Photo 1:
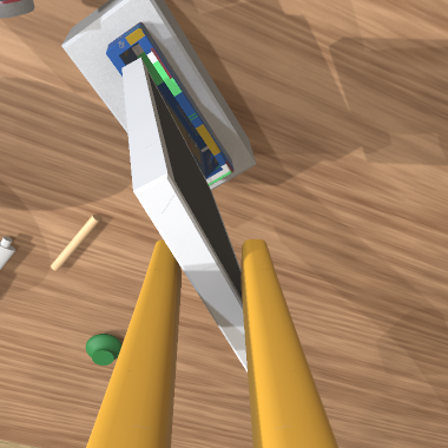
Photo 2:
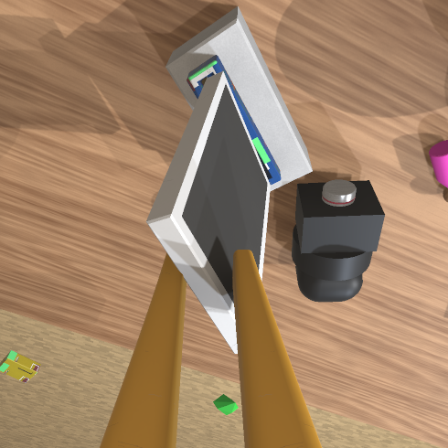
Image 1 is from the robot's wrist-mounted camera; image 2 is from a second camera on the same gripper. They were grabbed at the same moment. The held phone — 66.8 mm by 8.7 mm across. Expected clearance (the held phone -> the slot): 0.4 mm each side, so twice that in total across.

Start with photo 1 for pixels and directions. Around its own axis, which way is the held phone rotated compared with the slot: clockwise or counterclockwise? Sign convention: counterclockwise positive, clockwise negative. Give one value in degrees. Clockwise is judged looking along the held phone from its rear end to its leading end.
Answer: -6.6

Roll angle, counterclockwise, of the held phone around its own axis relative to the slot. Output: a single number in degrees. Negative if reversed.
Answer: -6.6

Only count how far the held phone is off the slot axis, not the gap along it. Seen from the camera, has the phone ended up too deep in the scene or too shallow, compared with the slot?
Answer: Too deep

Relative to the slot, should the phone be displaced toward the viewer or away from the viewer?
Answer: Toward the viewer

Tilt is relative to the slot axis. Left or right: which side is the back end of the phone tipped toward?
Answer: Right

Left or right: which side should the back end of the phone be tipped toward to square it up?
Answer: Left

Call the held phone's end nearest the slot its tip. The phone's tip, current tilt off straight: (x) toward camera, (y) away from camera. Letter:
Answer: y

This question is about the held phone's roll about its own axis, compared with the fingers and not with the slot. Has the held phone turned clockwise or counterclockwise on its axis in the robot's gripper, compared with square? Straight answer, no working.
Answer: Counterclockwise

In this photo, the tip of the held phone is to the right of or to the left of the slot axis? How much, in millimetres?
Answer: 2.1 mm left

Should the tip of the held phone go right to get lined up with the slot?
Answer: Yes
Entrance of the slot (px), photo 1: [174, 116]
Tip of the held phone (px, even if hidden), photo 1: [170, 134]
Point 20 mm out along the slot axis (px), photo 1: [175, 134]
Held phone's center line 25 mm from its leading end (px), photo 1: [176, 156]
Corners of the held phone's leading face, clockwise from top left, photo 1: [124, 68], [140, 59], [210, 191], [196, 198]
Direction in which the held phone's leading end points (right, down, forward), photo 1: [-0.14, -0.55, 0.82]
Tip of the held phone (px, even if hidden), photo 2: [241, 135]
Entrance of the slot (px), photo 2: [237, 133]
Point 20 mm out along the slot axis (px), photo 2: [236, 149]
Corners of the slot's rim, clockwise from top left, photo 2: [197, 82], [212, 72], [272, 177], [257, 184]
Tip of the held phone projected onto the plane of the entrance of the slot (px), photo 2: [241, 127]
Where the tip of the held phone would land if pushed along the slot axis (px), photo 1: [170, 124]

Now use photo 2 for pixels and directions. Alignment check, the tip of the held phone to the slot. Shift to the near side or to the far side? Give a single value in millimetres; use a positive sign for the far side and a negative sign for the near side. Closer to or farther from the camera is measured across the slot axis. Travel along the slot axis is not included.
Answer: 3.5

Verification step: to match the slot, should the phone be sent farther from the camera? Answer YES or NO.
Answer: YES

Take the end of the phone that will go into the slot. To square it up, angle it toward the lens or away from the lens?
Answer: Away from the lens

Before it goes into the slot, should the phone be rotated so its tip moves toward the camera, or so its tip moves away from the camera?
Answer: It should be rotated so its tip moves away from the camera.

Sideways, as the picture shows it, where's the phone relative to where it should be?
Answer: Too far right
